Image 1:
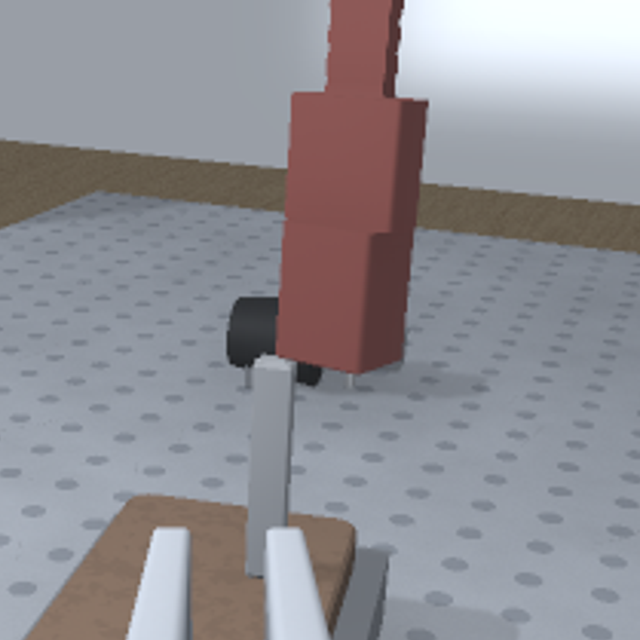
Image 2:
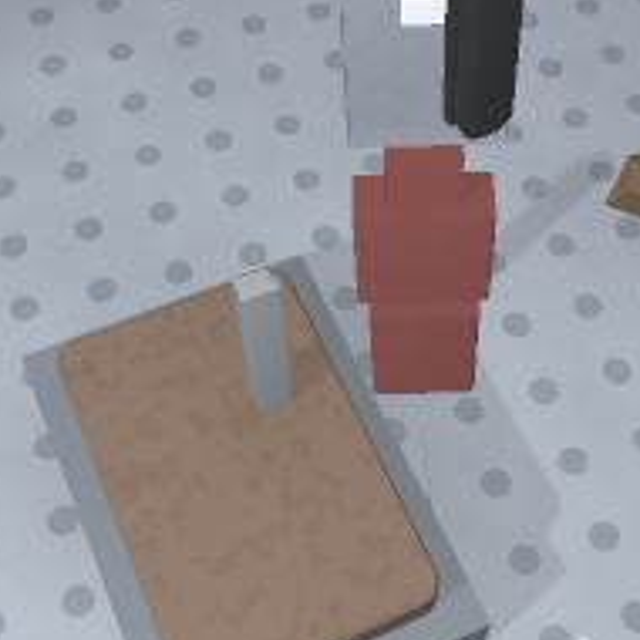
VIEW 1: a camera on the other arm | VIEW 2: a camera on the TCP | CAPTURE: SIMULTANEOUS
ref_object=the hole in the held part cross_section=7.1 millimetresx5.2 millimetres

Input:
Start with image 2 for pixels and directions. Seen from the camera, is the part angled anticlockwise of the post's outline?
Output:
No

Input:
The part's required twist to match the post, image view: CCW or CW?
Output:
CCW

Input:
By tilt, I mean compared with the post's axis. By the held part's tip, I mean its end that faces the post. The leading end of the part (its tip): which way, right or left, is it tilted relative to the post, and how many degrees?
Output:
Right, 2°

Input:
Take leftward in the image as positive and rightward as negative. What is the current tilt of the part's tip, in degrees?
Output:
-2°

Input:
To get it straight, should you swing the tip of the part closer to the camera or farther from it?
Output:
farther

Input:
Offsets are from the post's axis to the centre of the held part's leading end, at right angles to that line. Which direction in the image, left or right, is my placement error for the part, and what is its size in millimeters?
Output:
Right, 24.1 mm

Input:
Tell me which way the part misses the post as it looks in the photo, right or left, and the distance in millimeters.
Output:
Right, 24.1 millimeters

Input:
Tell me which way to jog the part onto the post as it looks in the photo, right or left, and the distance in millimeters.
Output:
Left, 24.1 millimeters

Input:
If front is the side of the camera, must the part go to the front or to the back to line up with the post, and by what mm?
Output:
To the back, 20.9 mm.

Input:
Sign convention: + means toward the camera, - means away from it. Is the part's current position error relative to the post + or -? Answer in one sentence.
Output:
The error is +.
